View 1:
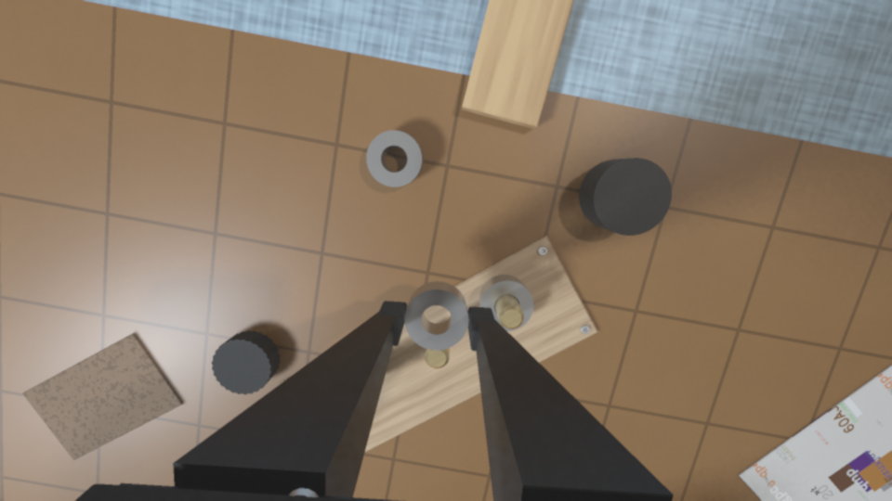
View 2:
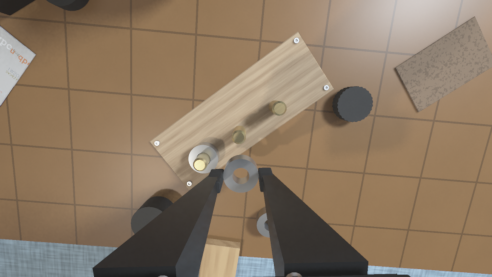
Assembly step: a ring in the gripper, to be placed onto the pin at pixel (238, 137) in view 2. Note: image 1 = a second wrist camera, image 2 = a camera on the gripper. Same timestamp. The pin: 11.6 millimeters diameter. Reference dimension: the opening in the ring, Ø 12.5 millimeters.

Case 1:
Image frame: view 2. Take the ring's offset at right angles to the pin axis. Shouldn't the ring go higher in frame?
Yes

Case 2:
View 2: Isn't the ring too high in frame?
No

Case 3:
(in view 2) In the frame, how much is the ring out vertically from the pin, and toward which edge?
25 mm, toward the bottom edge

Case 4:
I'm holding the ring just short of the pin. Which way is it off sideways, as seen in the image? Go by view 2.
Right.

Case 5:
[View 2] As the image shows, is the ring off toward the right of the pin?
Yes

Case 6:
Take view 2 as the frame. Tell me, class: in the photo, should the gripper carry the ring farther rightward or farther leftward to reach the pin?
It should carry it farther leftward.
